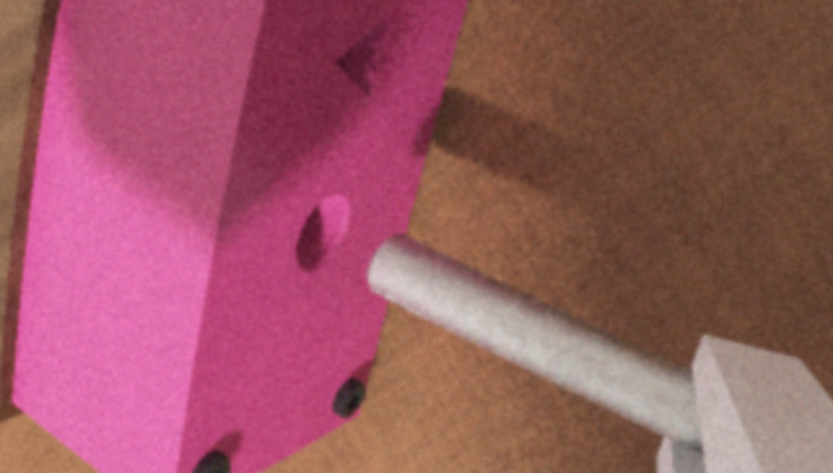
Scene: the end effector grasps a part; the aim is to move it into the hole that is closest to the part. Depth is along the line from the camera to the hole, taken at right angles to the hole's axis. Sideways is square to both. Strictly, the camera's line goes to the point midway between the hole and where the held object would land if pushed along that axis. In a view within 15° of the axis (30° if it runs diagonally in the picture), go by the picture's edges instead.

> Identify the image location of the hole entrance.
(323, 233)

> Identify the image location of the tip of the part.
(382, 259)

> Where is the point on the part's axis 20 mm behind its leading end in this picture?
(535, 335)

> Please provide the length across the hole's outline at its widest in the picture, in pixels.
75

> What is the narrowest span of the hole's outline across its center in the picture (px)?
37

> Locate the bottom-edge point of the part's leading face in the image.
(371, 280)

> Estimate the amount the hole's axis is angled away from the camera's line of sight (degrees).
60

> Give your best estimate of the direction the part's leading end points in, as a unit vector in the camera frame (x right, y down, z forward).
[-0.86, -0.35, 0.36]

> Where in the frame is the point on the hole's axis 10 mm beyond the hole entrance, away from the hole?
(392, 270)

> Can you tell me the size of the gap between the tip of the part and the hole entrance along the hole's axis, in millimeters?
8

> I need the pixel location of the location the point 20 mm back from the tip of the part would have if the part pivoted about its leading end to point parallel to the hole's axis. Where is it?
(535, 336)

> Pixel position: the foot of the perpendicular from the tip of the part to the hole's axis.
(379, 263)

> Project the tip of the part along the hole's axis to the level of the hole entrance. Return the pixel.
(326, 230)

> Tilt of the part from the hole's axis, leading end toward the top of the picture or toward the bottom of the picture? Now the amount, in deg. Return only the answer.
0 deg

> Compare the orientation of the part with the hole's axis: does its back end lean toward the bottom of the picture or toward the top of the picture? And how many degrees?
0 deg

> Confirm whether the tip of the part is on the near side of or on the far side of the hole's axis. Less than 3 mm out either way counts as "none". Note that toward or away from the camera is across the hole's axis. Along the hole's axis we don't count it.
none

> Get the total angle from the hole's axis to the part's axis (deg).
0

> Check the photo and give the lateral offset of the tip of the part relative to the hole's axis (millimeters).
1
